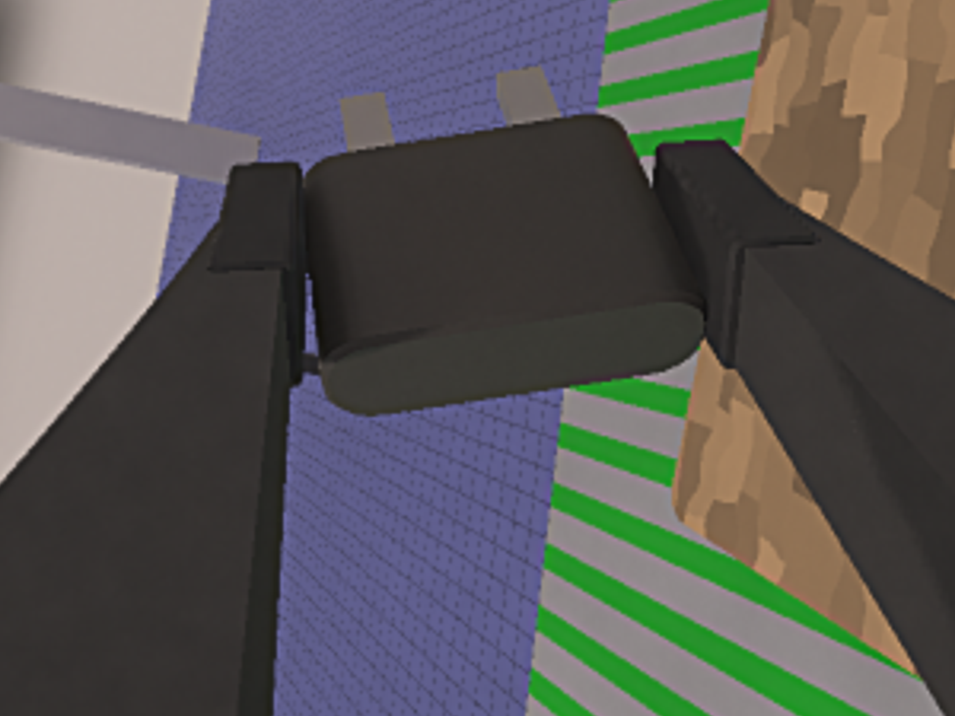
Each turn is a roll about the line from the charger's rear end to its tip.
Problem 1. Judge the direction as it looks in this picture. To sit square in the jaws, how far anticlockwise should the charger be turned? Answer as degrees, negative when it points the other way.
-4
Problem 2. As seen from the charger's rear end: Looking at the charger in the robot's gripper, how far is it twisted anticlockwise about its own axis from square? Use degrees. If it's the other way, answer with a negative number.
4
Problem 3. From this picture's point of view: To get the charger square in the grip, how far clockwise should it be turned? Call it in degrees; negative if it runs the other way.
4
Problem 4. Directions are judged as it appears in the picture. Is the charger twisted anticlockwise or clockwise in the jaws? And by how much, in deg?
anticlockwise, 4°
